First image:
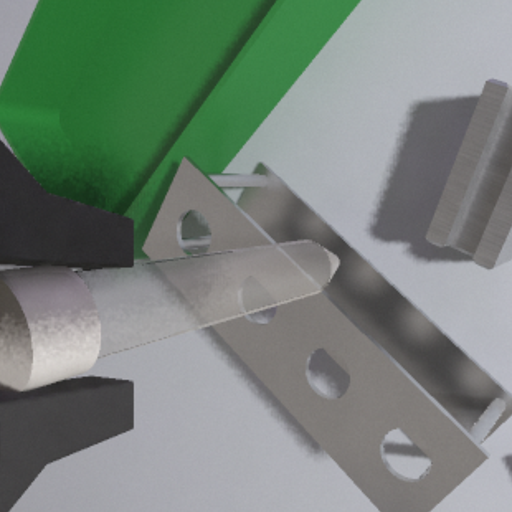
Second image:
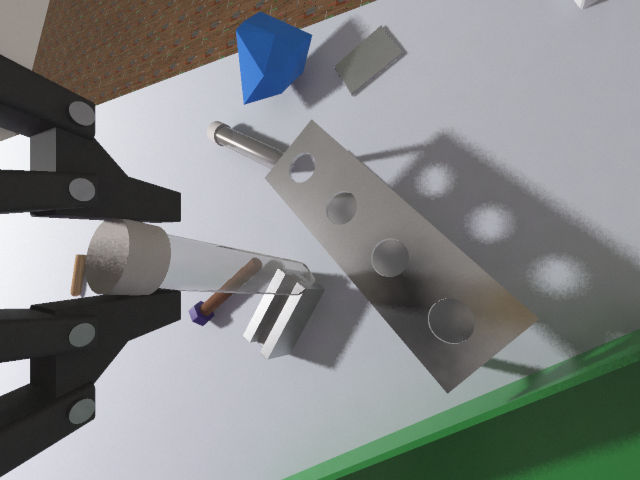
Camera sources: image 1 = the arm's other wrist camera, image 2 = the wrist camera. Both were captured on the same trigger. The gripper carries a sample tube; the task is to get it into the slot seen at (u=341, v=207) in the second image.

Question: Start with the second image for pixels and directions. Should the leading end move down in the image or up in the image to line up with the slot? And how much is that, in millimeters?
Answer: up, 37.8 mm
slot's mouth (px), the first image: [327, 373]
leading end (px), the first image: [334, 261]
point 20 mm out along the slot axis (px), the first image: [289, 394]
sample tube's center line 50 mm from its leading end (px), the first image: [209, 288]
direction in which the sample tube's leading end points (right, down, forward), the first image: [0.48, -0.17, 0.86]
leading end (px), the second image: [311, 280]
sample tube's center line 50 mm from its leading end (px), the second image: [236, 270]
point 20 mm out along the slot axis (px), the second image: [321, 196]
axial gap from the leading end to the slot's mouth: 5.2 mm
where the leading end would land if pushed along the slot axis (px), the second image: [317, 280]
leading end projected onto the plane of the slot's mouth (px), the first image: [343, 259]
